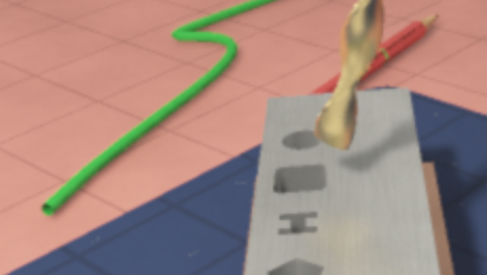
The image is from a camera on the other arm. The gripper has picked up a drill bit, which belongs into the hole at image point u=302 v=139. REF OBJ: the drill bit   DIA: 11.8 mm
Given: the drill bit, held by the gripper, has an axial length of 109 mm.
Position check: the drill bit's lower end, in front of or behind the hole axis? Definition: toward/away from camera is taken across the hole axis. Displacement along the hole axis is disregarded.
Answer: in front

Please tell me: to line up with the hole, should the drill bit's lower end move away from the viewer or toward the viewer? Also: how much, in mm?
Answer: away, 29.3 mm

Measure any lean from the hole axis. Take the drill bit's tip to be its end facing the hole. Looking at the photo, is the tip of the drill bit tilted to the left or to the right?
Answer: To the left.

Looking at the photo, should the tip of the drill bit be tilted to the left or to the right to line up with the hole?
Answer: To the right.

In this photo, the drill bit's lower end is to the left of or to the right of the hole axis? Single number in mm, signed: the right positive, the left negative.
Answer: 8.7
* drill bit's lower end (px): (331, 141)
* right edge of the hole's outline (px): (323, 137)
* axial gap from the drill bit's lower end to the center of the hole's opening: 13.6 mm
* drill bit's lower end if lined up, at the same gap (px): (299, 101)
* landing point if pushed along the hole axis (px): (334, 182)
